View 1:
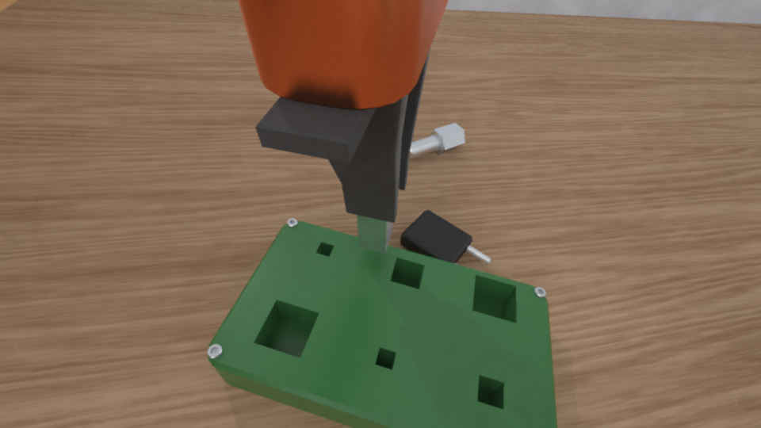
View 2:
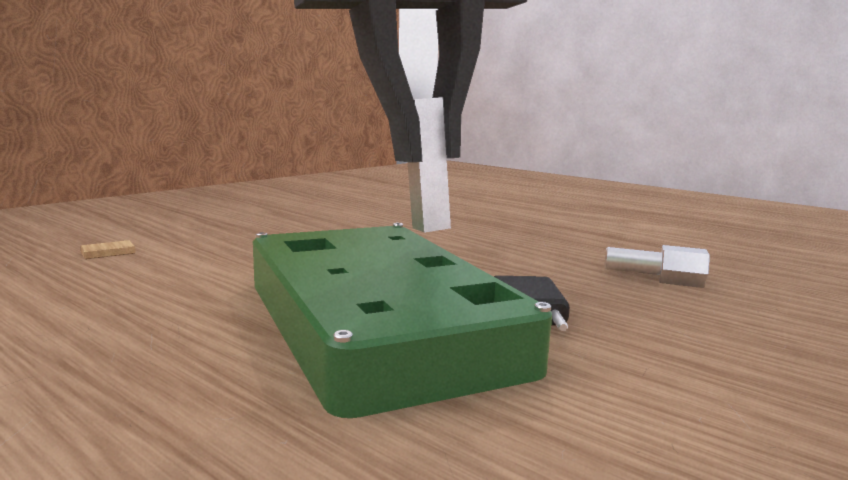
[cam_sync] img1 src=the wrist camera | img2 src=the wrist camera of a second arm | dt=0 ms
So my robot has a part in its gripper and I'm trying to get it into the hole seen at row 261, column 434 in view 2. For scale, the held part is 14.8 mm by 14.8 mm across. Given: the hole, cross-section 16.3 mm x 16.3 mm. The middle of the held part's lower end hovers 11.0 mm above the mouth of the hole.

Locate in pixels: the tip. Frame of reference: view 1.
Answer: [375, 239]
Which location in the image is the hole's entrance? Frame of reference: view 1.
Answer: [407, 272]
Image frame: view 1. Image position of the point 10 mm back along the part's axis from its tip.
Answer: [375, 228]
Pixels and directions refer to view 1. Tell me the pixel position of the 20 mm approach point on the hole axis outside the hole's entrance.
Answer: [414, 251]
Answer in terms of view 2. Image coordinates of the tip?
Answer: [431, 228]
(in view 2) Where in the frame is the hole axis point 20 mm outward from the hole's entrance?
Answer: [436, 220]
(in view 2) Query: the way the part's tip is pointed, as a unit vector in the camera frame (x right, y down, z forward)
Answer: [0.07, 0.97, 0.22]
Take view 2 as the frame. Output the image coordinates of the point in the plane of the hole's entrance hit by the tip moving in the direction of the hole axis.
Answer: [430, 248]
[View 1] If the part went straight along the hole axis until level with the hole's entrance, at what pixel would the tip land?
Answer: [374, 251]
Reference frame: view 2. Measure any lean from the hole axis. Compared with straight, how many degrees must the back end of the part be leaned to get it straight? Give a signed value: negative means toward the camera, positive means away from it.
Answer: -2°
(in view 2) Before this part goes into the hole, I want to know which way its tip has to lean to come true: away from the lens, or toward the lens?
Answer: Away from the lens
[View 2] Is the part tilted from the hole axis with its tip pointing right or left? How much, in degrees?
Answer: 6° right
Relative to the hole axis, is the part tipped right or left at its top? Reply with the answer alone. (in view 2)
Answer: Left
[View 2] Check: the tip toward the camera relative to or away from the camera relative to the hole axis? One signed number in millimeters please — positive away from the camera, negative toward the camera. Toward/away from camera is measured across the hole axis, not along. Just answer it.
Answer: 23
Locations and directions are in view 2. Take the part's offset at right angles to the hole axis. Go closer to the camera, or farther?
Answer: Closer.
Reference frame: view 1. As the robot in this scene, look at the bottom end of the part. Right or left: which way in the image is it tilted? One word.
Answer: right
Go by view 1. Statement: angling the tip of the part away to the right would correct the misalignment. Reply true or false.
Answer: false
